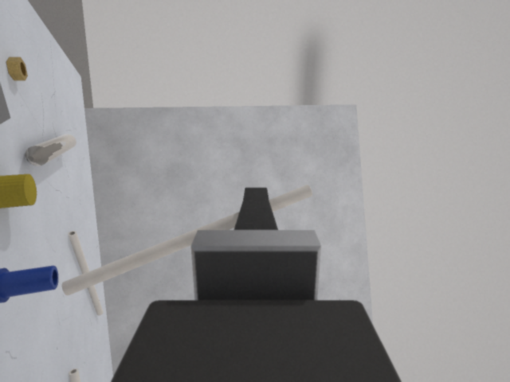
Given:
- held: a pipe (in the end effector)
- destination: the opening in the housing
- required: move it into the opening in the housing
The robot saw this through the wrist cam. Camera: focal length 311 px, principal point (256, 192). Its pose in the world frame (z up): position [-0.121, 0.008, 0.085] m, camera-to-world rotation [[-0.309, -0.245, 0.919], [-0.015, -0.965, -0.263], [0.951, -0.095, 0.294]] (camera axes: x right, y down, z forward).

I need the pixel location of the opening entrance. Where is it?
(55, 277)
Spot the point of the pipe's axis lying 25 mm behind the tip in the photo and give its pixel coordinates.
(117, 267)
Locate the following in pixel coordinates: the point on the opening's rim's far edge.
(57, 277)
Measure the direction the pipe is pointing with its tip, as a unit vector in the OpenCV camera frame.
[-0.91, 0.36, -0.20]
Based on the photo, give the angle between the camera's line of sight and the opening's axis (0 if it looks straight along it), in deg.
74
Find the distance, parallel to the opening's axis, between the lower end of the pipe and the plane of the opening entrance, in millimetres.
3 mm
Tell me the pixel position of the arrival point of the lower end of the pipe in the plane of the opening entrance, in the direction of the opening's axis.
(57, 290)
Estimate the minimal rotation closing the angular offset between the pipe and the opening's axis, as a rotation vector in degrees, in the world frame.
[16, 0, 0]
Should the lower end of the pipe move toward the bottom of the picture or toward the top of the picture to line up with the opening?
up
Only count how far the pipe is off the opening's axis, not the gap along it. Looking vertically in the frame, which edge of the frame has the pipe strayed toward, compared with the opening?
The bottom edge
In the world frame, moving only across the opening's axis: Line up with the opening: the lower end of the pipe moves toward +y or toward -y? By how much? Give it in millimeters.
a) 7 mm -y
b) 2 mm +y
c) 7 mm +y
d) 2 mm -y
c
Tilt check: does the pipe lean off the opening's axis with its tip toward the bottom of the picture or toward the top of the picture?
down
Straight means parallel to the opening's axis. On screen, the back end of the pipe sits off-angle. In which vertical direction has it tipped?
Up
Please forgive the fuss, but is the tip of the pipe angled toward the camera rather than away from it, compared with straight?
No
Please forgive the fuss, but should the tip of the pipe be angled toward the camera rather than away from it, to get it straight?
Yes
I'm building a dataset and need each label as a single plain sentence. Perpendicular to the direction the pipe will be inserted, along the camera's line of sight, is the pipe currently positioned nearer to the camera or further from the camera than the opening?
It is positioned further from the camera.
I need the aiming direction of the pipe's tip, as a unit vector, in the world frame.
[0.01, -0.28, -0.96]
